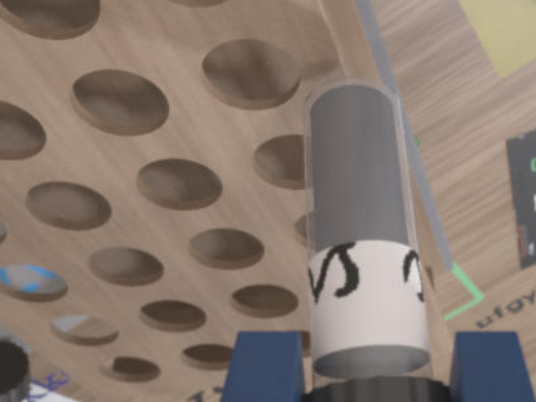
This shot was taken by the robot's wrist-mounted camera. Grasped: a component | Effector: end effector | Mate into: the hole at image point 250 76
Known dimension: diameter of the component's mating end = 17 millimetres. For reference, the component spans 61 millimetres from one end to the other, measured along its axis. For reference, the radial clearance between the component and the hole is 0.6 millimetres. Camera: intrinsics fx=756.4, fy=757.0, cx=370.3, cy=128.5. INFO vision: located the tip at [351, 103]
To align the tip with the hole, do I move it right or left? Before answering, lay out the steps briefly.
Tip at [351, 103], hole at [250, 76]
Gap along the axis ≈ 8.5 mm
Pushed straight in, it lands at [350, 69]
Its miss has a component of 99.1 px right
Scale that way ≈ 5.51 px/mm
Offset = 99.1 / 5.51 = 18.0 mm
So: Left
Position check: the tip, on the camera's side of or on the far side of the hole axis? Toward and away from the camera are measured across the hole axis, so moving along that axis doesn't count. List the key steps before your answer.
Tip at [351, 103], hole at [250, 76]
Gap along the axis ≈ 8.5 mm
Pushed straight in, it lands at [350, 69]
Its miss has a component of 10.9 px towards the camera
Scale that way ≈ 3.97 px/mm
Offset = 10.9 / 3.97 = 2.7 mm
So: Camera's side
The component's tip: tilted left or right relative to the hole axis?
Left
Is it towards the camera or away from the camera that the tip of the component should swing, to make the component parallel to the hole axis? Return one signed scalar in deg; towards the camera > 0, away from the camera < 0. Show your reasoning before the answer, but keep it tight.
If it were straight, the component would be seen about 46° from end-on
It's seen about 55° from end-on
Its back end leans 55 - 46 = 9° away from the camera, so its tip points towards the camera
So: -9
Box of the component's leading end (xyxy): [307, 76, 394, 127]
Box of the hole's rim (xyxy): [200, 39, 300, 110]
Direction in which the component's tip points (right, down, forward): [-0.08, -0.84, 0.54]
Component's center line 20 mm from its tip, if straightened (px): [353, 195]
